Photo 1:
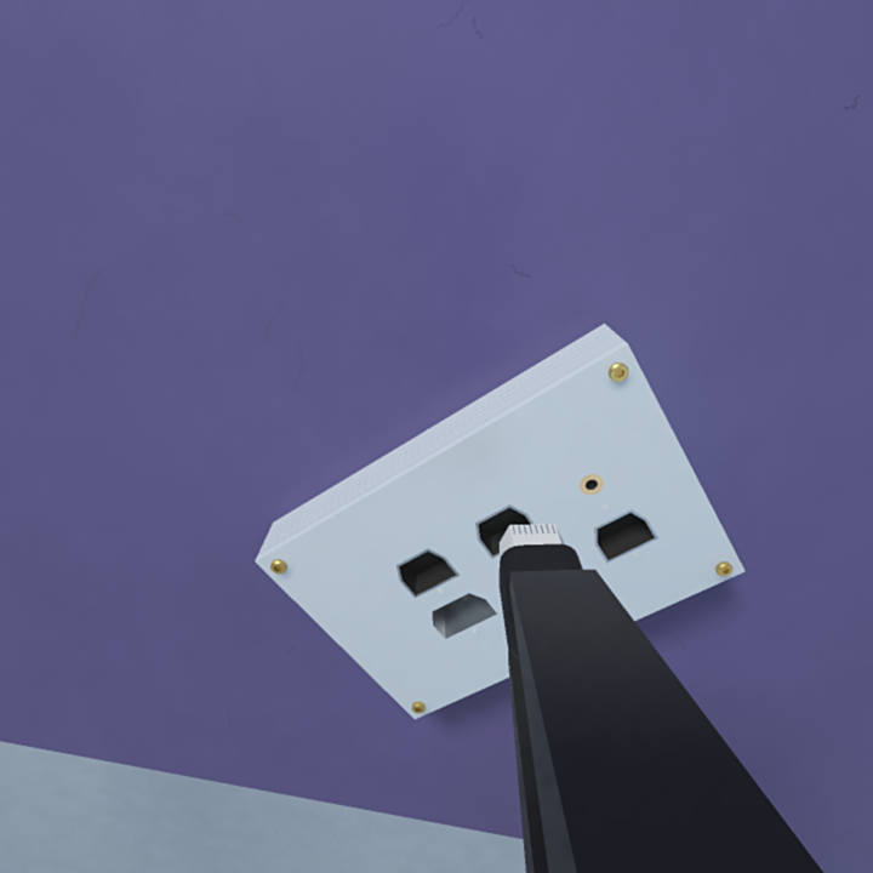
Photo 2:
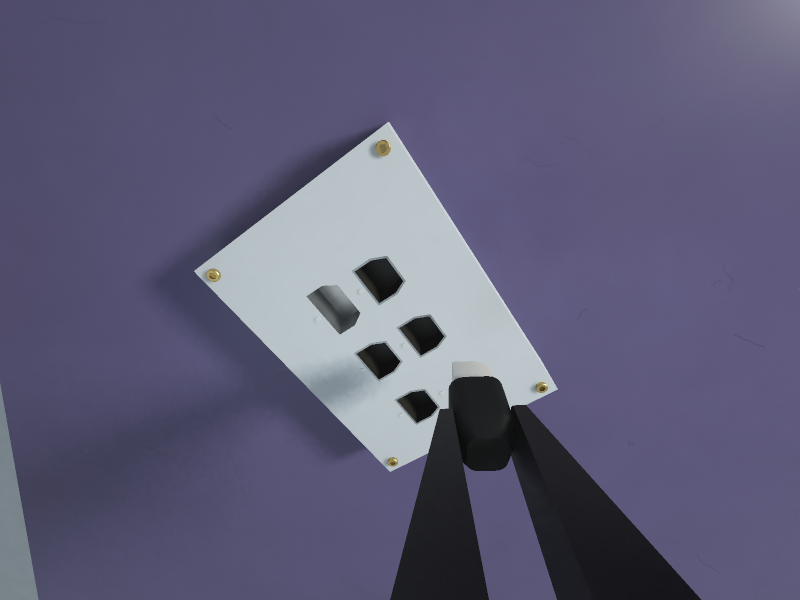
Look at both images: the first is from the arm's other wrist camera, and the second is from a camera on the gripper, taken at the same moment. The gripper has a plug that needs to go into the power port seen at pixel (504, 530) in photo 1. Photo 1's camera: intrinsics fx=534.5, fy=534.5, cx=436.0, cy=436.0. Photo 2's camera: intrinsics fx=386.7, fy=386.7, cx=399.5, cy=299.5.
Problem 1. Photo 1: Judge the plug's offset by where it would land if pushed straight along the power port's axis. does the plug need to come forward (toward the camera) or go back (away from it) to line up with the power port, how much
back, 14 mm
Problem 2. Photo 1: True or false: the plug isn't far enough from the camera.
True
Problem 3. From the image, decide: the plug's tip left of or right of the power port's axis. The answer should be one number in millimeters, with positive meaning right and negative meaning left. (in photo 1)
6
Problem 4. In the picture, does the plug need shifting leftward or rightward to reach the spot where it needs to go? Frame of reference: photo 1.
It needs shifting leftward.
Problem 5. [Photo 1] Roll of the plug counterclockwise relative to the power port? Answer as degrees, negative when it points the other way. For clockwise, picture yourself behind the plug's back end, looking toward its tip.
-31
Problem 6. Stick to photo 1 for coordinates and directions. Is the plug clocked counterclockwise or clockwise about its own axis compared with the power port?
Clockwise
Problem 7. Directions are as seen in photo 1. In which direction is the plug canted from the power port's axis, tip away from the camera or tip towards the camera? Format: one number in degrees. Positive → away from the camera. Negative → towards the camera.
-1
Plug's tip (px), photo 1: (531, 544)
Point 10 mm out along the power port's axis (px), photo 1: (508, 550)
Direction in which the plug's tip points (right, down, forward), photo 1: [0.00, -0.45, 0.89]
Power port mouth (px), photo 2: (423, 334)
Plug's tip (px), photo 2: (470, 379)
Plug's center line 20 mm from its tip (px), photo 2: (479, 419)
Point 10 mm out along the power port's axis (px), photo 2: (424, 347)
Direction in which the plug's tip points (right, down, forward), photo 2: [0.03, -0.42, 0.91]
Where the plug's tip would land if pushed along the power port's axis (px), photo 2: (460, 339)
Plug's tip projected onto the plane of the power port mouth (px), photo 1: (516, 488)
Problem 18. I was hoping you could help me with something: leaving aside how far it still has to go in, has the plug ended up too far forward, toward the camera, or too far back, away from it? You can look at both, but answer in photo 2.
back
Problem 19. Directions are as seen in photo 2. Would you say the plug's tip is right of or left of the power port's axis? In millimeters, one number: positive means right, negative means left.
15
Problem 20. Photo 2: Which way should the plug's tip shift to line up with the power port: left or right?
Left
